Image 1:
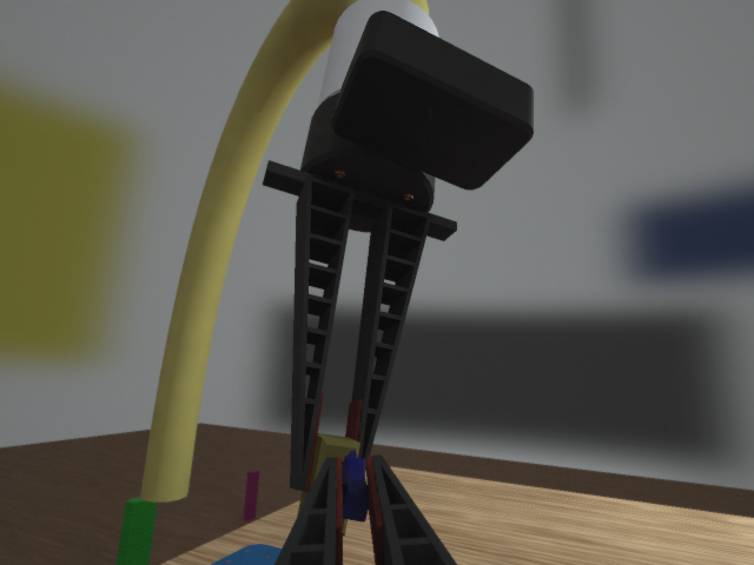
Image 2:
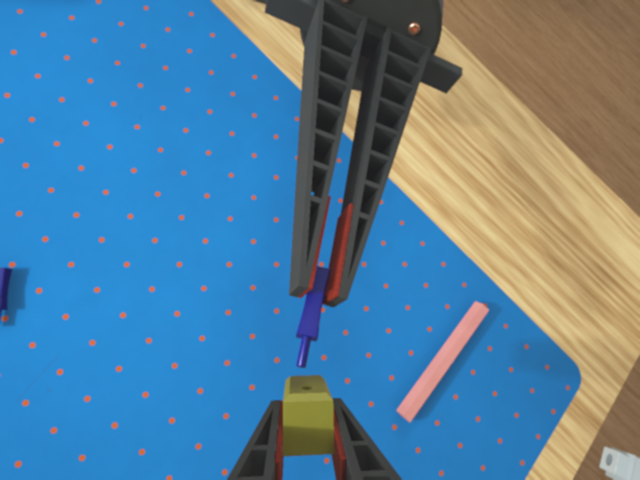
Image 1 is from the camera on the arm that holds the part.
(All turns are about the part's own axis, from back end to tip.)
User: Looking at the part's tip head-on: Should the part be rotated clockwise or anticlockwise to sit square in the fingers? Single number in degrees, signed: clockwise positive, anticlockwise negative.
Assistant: 14
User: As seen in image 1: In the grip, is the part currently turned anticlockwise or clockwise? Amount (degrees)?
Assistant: 14° clockwise
